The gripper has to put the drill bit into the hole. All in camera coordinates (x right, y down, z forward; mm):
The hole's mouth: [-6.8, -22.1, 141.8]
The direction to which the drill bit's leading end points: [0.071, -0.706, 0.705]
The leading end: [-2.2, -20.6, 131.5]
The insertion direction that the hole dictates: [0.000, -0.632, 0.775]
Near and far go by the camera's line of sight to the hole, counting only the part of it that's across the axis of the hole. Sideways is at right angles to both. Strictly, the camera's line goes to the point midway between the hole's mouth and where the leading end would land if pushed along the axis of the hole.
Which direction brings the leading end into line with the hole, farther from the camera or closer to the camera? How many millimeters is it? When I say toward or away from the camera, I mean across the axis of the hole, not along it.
farther, 6 mm
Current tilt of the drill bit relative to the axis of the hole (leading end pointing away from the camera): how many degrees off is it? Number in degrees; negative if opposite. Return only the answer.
-6
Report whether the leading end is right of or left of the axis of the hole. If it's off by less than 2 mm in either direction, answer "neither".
right
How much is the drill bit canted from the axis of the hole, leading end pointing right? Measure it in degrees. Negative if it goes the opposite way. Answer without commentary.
4
